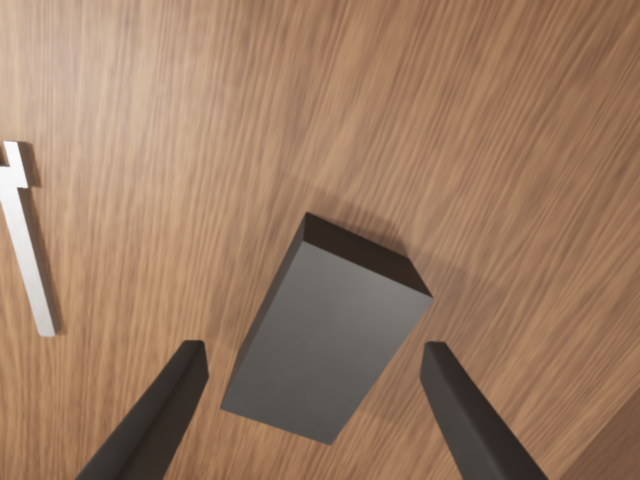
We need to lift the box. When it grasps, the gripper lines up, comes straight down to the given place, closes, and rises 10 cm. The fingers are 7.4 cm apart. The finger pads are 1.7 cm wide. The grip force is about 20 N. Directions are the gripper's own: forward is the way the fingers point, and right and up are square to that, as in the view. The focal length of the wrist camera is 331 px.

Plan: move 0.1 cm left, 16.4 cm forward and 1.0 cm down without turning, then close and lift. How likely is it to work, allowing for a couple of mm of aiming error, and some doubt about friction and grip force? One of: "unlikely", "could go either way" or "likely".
unlikely

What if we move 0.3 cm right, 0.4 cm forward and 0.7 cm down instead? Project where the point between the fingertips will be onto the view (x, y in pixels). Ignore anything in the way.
(322, 366)
